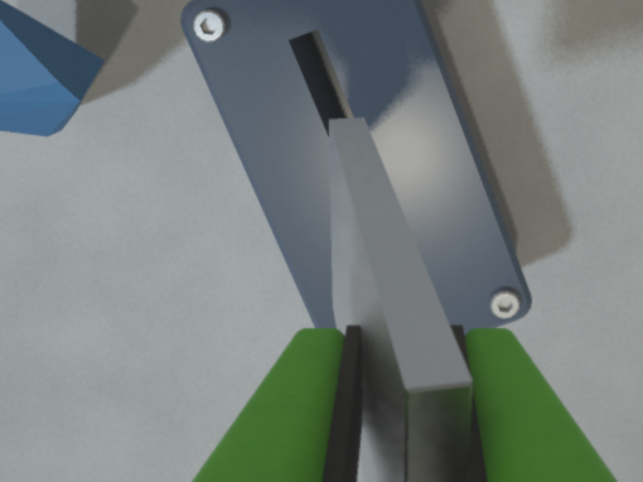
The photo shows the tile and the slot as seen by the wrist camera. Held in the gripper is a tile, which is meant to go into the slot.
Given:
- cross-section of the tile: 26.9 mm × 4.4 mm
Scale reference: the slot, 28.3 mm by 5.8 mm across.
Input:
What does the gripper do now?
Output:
Tilt the tile's rear end 10.0 degrees left and 6.5 degrees up in the image, pivoting on its tip. Twist it 20.9 degrees counterclockwise, as seen from its rear end. Shift the tile 6 mm left and 5 mm up in the image. Then guide it straight in.
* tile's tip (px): [347, 214]
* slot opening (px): [331, 105]
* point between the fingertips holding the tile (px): [404, 373]
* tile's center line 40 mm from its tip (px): [404, 431]
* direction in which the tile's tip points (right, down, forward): [-0.19, -0.32, 0.93]
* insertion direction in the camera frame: [-0.01, -0.21, 0.98]
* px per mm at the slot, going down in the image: 5.2
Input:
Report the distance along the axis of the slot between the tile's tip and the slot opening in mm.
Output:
Hard to tell from nearly end-on: roughly 41 to 57 mm. A side view would help.
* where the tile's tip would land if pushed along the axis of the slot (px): [361, 128]
